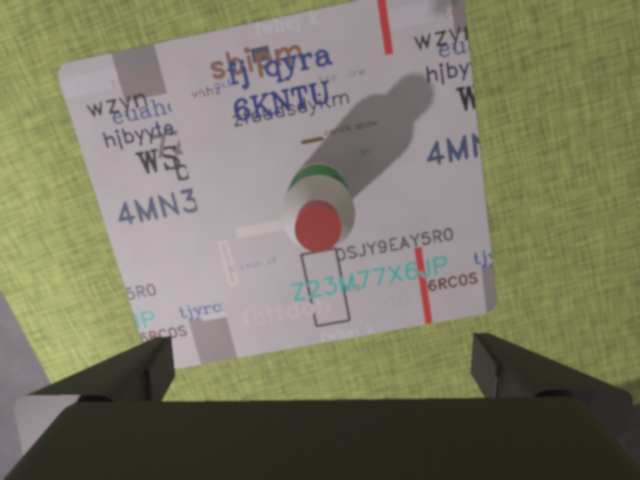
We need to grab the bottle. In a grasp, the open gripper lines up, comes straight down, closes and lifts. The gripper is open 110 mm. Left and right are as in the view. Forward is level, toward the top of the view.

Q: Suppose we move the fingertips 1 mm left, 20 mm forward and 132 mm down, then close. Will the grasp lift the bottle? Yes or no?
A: Yes
